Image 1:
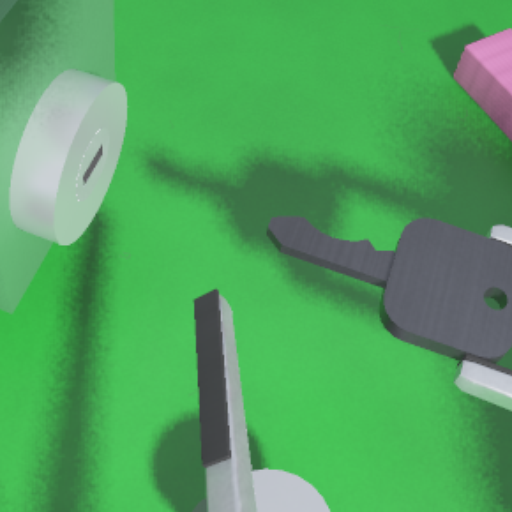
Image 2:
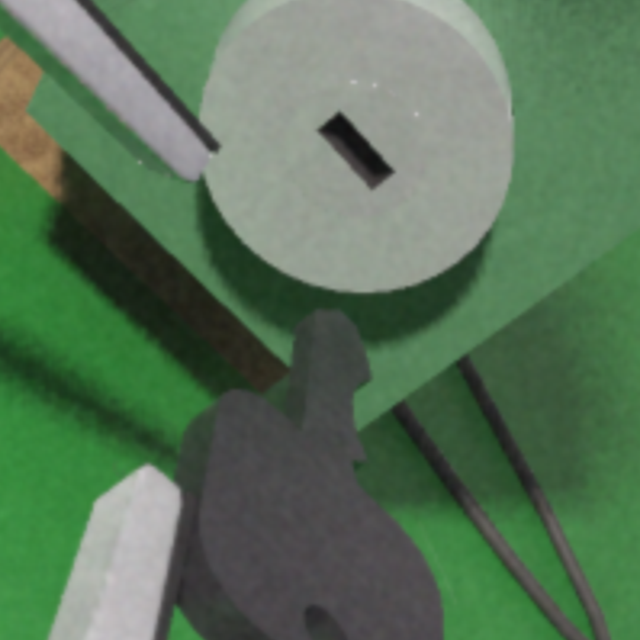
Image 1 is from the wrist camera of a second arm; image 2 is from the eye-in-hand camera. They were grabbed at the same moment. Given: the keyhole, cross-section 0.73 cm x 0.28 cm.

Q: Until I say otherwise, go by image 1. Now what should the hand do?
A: It's lined up and straight, so slide it straight in.
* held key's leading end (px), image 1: (269, 225)
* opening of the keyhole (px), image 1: (92, 164)
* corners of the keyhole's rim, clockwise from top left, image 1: (102, 143), (102, 154), (83, 186), (82, 176)
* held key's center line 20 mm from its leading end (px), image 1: (390, 267)
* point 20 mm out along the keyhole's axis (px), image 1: (208, 205)
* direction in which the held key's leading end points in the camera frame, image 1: [-0.92, -0.32, 0.23]
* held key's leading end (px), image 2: (338, 327)
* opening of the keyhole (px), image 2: (356, 151)
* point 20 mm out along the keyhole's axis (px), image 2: (344, 262)
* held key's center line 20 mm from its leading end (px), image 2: (323, 480)
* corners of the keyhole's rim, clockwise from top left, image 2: (316, 129), (340, 109), (395, 171), (372, 190)
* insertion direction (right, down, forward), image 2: [-0.01, -0.69, 0.72]
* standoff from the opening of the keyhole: 30.1 mm
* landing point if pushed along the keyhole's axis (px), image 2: (357, 150)
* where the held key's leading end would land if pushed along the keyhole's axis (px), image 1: (92, 164)
